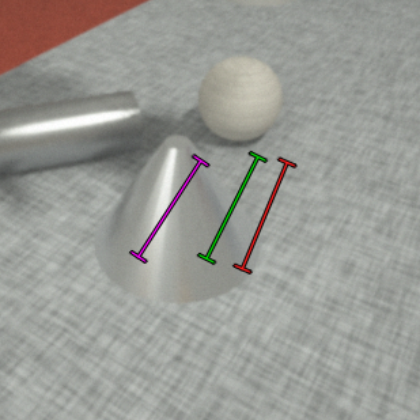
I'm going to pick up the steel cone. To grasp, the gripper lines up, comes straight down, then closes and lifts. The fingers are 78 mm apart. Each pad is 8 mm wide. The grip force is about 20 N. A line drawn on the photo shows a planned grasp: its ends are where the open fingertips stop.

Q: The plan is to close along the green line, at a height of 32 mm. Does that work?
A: No.
